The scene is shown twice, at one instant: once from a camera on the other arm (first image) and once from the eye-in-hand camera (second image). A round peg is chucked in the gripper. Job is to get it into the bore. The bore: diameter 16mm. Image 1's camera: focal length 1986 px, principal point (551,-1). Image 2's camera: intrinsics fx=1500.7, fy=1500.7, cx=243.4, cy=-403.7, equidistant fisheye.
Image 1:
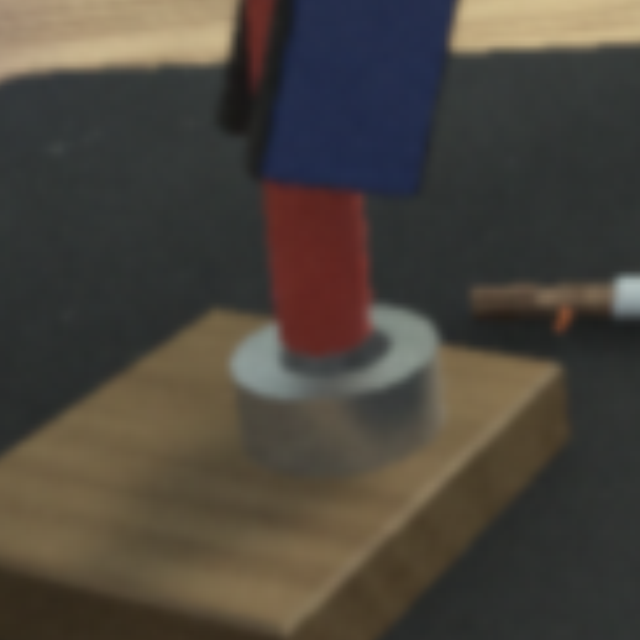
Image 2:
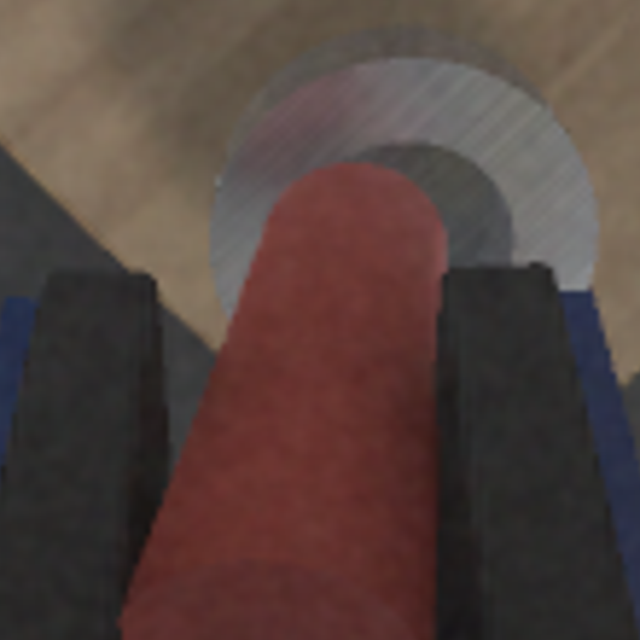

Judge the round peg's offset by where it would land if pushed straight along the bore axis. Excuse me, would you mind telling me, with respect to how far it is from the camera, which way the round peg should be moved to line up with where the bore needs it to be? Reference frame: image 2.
Farther from the camera
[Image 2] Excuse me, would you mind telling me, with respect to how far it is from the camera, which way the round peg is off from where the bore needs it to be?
Too near the camera
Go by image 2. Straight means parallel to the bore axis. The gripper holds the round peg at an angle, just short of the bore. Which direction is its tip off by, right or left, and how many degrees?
Right, 5 degrees
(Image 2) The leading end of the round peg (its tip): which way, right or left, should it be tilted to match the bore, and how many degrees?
Left, 5°
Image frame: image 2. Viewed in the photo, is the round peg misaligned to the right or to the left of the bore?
Left
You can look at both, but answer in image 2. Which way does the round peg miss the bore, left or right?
left
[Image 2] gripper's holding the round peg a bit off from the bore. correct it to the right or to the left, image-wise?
to the right
